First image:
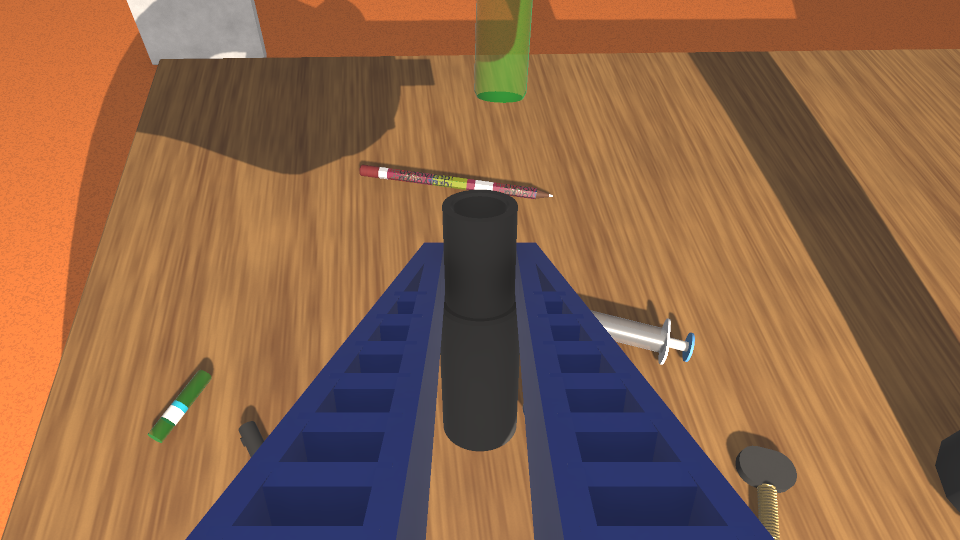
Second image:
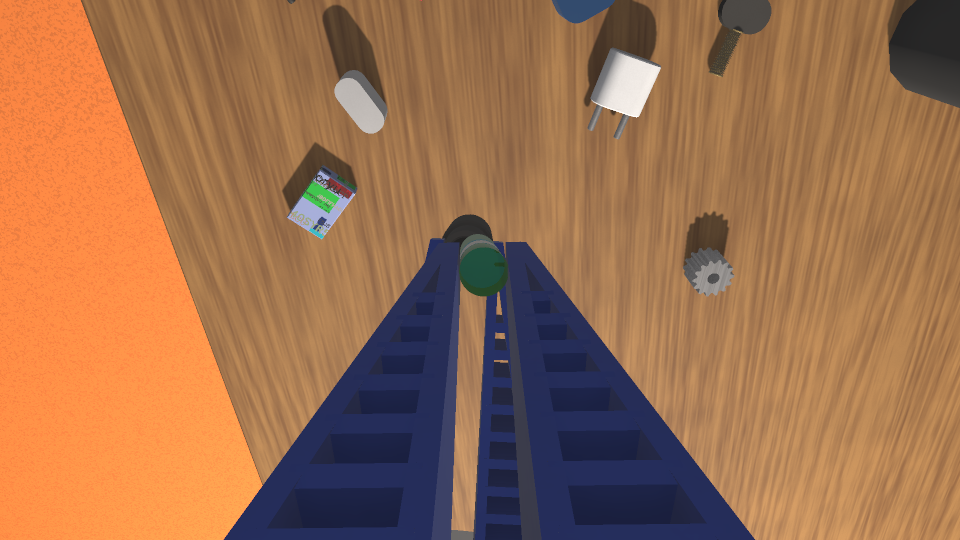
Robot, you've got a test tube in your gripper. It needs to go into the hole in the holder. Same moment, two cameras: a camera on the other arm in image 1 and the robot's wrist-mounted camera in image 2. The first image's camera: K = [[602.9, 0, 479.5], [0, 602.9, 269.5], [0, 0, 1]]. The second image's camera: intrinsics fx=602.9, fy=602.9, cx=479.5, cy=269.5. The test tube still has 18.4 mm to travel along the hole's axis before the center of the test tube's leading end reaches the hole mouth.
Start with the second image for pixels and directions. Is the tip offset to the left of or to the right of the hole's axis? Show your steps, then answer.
Tip at (477, 251), hole at (465, 254)
Gap along the axis ≈ 18.4 mm
Pushed straight in, it lands at (478, 243)
Its miss has a component of 12.7 px to the right
Scale that way ≈ 3.61 px/mm
Offset = 12.7 / 3.61 = 3.5 mm
=> Right
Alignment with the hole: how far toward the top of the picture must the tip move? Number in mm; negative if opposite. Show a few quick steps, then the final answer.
Tip at (477, 251), hole at (465, 254)
Gap along the axis ≈ 18.4 mm
Pushed straight in, it lands at (478, 243)
Its miss has a component of 11.0 px toward the top of the picture
Scale that way ≈ 3.59 px/mm
Offset = 11.0 / 3.59 = 3.1 mm
=> -3.1
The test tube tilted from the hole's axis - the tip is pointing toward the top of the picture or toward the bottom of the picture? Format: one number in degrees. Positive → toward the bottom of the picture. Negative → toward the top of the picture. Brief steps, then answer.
Tip at (477, 251)
30 mm back along its center line: (481, 264)
If it were straight, that would be at (476, 269)
The difference has a component of 4.8 px toward the top of the picture
At about 5.02 px/mm, that's 4.8 / 5.02 = 1.0 mm
Its rear end leans asin(1.0 / 30) = 2° that way, so its tip points toward the bottom of the picture
=> 2
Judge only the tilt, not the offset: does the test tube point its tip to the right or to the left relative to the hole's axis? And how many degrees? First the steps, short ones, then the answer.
Tip at (477, 251)
30 mm back along its center line: (481, 264)
If it were straight, that would be at (476, 269)
The difference has a component of 4.8 px to the right
At about 5.07 px/mm, that's 4.8 / 5.07 = 0.9 mm
Its rear end leans asin(0.9 / 30) = 2° that way, so its tip points to the left
=> 2° left
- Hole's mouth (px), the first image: (479, 204)
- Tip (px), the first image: (500, 96)
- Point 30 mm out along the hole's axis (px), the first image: (479, 26)
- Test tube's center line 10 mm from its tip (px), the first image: (503, 33)
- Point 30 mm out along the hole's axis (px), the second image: (462, 270)
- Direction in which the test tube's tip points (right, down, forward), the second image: [-0.03, -0.11, 0.99]
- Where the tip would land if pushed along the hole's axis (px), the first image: (498, 197)
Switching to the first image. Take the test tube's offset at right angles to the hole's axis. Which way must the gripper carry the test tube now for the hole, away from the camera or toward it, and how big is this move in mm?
Toward the camera, 3.3 mm.
